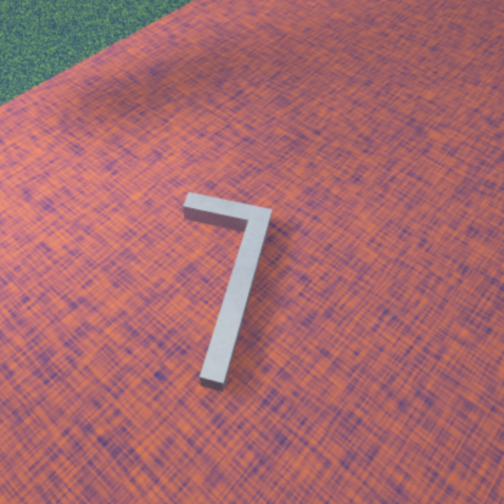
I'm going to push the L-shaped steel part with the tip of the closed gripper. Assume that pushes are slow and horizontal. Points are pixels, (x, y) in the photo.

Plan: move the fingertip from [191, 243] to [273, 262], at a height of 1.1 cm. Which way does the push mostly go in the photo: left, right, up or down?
right

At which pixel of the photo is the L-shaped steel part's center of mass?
[233, 267]

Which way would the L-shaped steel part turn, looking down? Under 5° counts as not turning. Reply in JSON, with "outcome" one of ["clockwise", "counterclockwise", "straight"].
{"outcome": "clockwise"}
